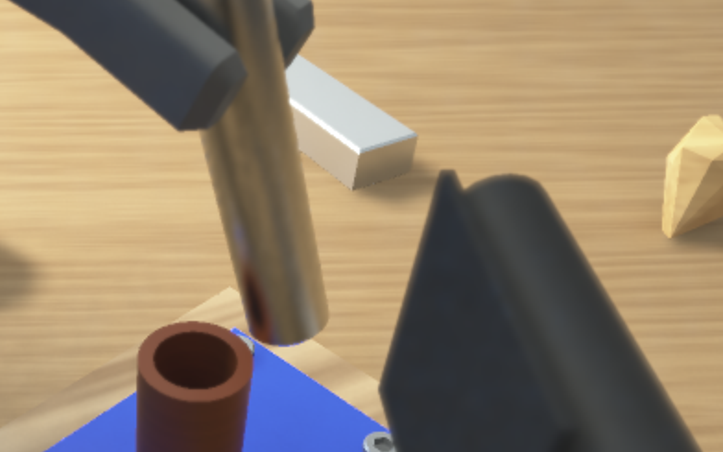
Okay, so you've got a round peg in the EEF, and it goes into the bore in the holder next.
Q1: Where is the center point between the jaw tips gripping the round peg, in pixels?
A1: (262, 76)
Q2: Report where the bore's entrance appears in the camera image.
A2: (195, 359)
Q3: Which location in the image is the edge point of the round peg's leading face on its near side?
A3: (288, 346)
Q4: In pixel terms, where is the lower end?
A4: (289, 325)
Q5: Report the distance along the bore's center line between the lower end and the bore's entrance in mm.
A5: 1.4 mm
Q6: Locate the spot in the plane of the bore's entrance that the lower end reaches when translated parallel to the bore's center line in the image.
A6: (288, 333)
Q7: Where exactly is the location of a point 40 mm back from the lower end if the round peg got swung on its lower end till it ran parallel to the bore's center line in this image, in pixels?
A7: (338, 26)
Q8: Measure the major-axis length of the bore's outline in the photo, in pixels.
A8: 84 px
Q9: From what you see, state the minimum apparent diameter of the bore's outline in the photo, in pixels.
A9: 58 px
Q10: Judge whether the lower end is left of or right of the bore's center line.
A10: Right
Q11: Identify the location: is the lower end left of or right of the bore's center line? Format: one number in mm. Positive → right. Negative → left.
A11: 11.3
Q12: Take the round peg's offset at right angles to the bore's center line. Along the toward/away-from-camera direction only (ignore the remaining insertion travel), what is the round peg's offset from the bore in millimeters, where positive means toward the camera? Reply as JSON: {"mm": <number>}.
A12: {"mm": -6.9}
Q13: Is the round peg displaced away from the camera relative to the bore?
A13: Yes
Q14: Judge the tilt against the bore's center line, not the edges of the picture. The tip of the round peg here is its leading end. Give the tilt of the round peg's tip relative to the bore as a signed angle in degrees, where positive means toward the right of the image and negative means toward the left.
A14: +16°
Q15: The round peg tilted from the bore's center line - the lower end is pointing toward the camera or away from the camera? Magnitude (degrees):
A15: Toward, 1°
